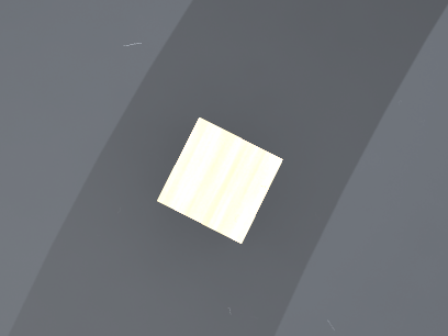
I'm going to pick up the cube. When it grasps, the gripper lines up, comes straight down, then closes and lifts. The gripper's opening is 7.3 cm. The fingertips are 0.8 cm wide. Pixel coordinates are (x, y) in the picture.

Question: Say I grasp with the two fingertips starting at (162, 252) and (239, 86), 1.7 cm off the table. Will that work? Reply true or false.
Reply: true
